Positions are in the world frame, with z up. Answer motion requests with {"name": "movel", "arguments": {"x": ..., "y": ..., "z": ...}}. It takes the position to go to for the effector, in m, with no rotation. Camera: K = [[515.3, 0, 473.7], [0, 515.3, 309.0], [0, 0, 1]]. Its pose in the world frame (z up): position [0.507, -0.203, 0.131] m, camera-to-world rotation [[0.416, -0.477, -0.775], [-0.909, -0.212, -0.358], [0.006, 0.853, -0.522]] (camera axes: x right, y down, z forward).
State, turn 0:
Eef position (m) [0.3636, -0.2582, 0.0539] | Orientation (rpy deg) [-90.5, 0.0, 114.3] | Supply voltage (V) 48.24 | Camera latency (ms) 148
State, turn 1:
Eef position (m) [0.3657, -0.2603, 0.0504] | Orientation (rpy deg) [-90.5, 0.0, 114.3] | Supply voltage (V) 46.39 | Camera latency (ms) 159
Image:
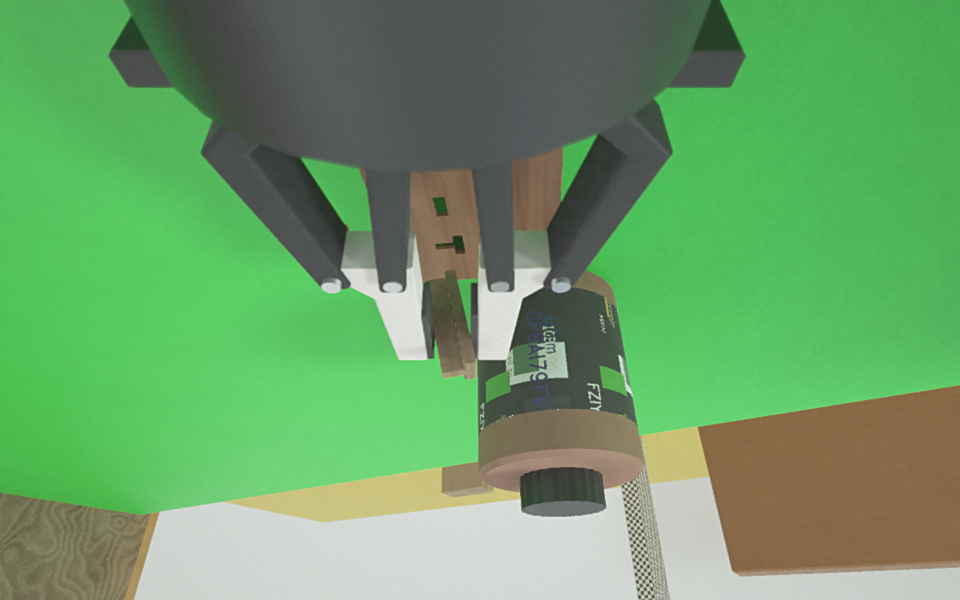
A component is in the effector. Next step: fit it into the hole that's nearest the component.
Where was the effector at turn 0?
[0.3636, -0.2582, 0.0539]
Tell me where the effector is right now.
[0.3657, -0.2603, 0.0504]
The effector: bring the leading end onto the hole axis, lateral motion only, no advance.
{"name": "movel", "arguments": {"x": 0.3635, "y": -0.2643, "z": 0.0504}}
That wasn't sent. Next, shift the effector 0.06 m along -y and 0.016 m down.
{"name": "movel", "arguments": {"x": 0.3657, "y": -0.3203, "z": 0.0344}}
